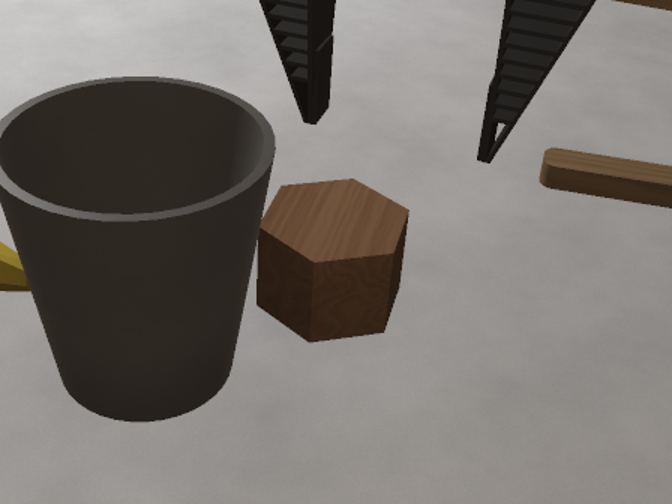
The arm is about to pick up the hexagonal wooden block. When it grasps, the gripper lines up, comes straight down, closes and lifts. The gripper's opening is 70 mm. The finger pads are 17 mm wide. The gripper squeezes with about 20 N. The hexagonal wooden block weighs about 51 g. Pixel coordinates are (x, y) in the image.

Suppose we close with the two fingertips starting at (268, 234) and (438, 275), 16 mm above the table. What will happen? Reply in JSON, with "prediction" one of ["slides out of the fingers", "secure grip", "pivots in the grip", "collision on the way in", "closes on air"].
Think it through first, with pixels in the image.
Way in: clear.
The fingers overlap it by 22 mm from their tips.
Width at the pads: 50 mm
Once gripped, the pads press on it head-on.
Weight: about 51 g
Center of mass: (331, 258), 9 mm horizontally from the middle of where it's gripped
The pads can hold that.
Answer: {"prediction": "secure grip"}
